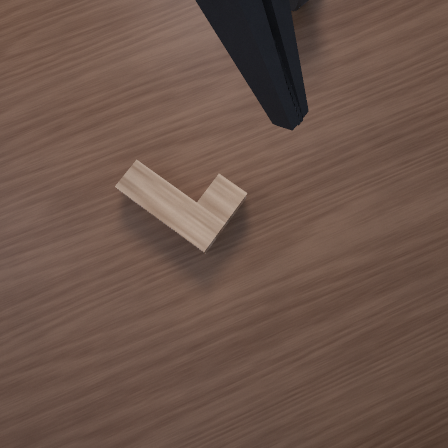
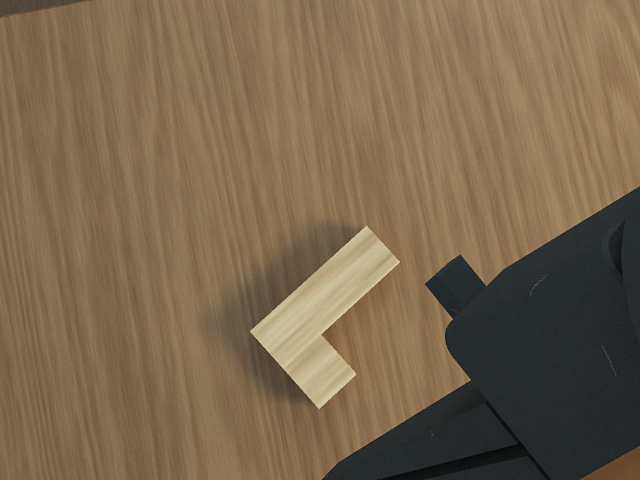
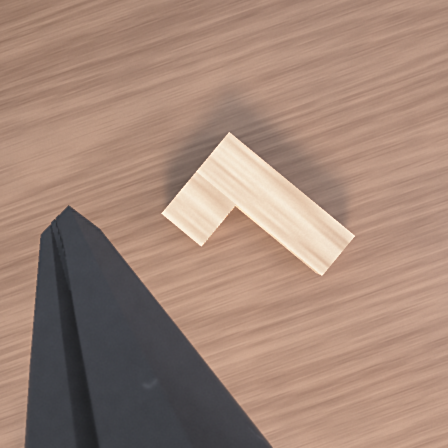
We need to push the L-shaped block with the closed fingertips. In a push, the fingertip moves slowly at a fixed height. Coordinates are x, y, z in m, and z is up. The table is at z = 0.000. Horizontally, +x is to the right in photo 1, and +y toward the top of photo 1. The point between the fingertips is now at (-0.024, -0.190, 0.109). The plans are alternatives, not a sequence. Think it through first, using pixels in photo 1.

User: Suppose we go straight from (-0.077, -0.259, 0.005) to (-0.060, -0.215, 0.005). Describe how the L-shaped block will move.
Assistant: Center of mass: (184, 205)
Path: (194, 277) to (217, 218)
Looking along the push, its line passes 0.027 m right of the center of mass.
Pushing on the right turns it counterclockwise.
Answer: It slides, and turns counterclockwise by about 35° (seen from above).

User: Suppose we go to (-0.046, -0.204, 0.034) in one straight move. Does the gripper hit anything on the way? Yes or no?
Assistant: Path of the gripper's tip: (291, 120) to (236, 194)
Height above the table: 0.109 m to 0.034 m
Nothing is in the way.
Answer: No

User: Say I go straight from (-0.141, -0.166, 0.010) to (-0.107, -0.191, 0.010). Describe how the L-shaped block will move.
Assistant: Center of mass: (184, 205)
Path: (110, 153) to (154, 185)
Looking along the push, its line passes 0.001 m right of the center of mass.
That leaves almost no lever to turn it.
Answer: It slides along with almost no turn.

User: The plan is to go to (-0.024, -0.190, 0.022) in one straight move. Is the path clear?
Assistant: Path of the gripper's tip: (291, 120) to (267, 178)
Height above the table: 0.109 m to 0.022 m
Nothing is in the way.
Answer: Yes

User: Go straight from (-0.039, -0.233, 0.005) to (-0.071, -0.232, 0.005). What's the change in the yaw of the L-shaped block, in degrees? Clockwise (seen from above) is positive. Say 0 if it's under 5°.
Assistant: Center of mass: (184, 205)
Path: (244, 241) to (202, 240)
Looking along the push, its line passes 0.026 m left of the center of mass.
Pushing on the left turns it clockwise.
Answer: 14

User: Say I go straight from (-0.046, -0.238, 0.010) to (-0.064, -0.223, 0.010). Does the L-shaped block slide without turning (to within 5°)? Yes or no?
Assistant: Center of mass: (184, 205)
Path: (236, 247) to (210, 227)
Looking along the push, its line passes 0.001 m left of the center of mass.
That leaves almost no lever to turn it.
Answer: Yes

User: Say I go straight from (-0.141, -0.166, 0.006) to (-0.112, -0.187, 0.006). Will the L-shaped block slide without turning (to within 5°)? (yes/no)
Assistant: Center of mass: (184, 205)
Path: (112, 155) to (148, 181)
Looking along the push, its line passes 0.001 m right of the center of mass.
That leaves almost no lever to turn it.
Answer: yes
